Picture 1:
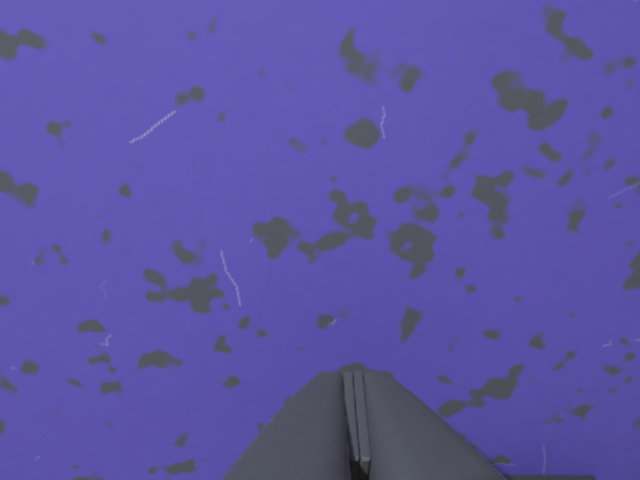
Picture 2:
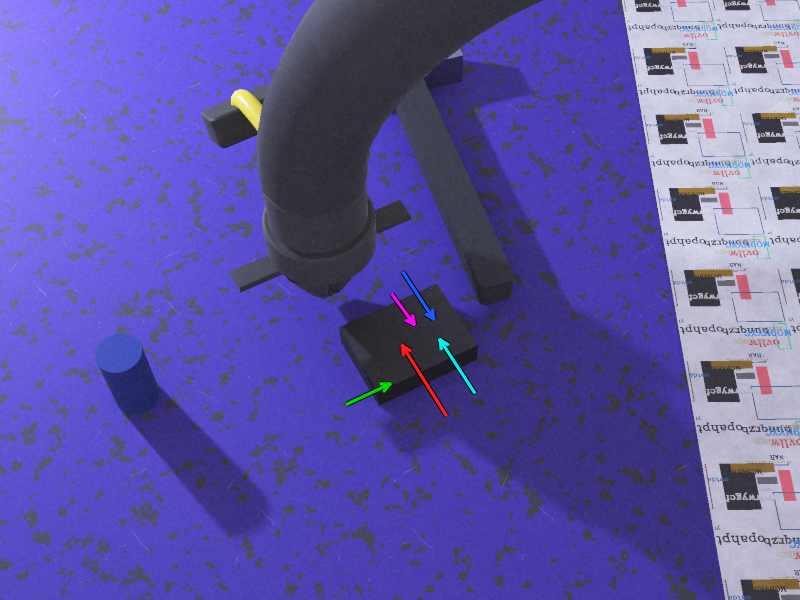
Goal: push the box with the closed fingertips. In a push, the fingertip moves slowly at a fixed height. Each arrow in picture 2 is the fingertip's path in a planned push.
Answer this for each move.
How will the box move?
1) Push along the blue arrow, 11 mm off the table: It slides, and turns clockwise by about 25° (seen from above).
